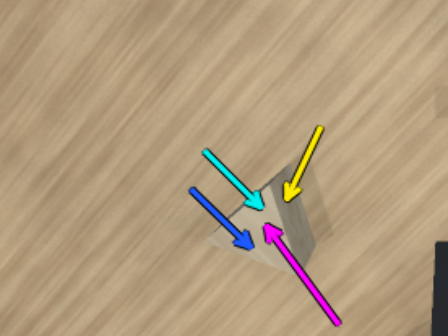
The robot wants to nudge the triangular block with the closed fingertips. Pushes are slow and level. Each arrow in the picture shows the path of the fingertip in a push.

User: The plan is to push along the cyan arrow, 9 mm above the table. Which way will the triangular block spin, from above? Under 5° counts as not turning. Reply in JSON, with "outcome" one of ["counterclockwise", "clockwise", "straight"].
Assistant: {"outcome": "straight"}
